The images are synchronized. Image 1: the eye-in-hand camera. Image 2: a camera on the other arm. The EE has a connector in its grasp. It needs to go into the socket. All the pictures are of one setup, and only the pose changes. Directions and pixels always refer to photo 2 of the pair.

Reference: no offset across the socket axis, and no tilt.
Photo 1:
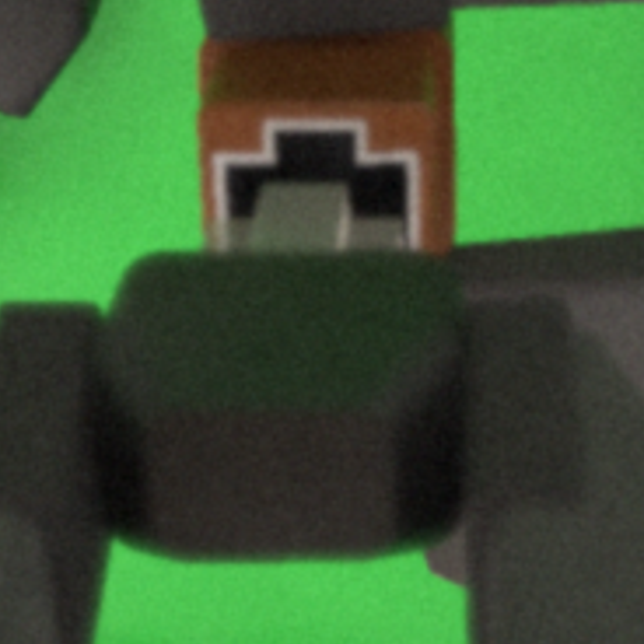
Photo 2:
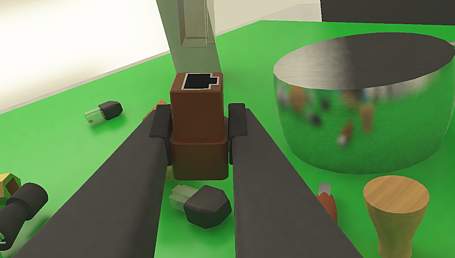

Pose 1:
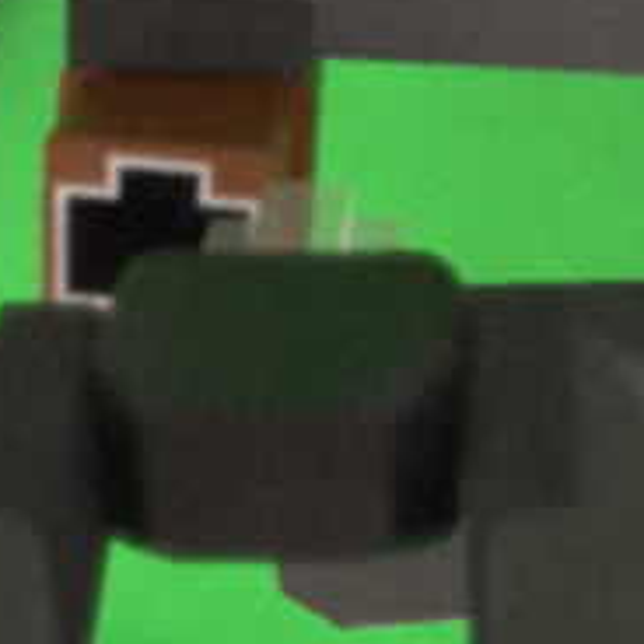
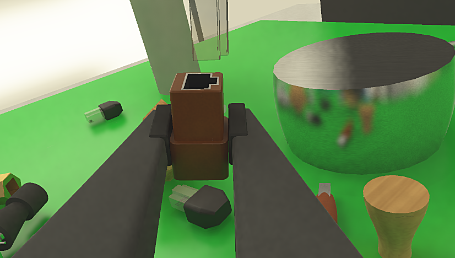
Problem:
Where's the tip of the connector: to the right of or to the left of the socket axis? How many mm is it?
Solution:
Right, 3 mm
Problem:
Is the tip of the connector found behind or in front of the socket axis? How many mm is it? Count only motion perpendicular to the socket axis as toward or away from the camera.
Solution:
In front, 11 mm
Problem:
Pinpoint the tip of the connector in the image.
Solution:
(206, 53)
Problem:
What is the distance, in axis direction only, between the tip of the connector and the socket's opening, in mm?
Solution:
11 mm

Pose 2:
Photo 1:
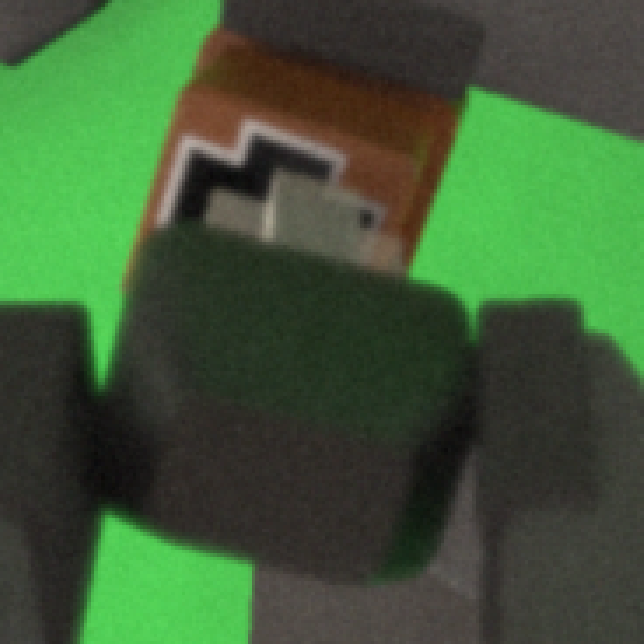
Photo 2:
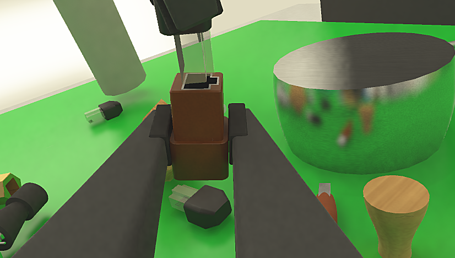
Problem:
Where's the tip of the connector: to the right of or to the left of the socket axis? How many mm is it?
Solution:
Left, 1 mm
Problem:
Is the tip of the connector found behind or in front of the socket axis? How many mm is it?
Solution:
In front, 2 mm
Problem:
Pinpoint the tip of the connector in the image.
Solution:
(195, 73)
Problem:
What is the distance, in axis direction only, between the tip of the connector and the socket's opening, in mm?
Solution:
3 mm

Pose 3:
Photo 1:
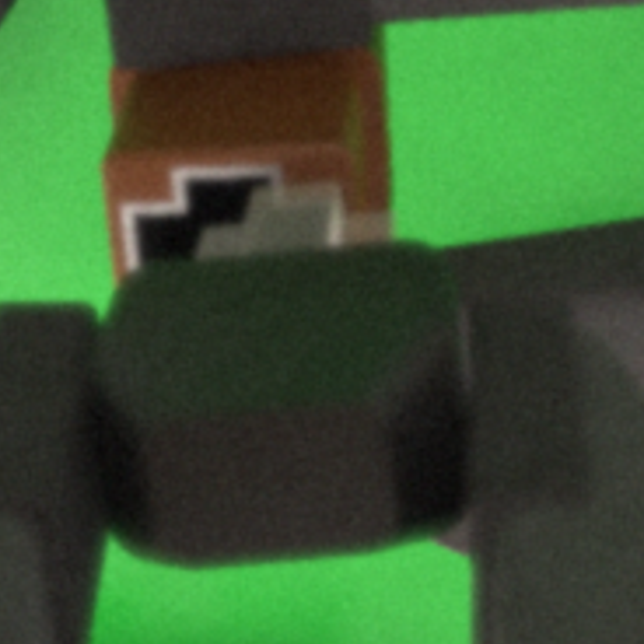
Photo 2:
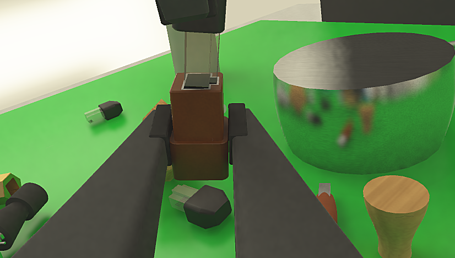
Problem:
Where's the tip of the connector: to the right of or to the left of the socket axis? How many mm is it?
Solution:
0 mm
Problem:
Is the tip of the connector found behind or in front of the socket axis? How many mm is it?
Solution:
In front, 5 mm
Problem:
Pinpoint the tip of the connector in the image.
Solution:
(197, 79)
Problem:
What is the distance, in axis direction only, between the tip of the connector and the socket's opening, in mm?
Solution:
2 mm
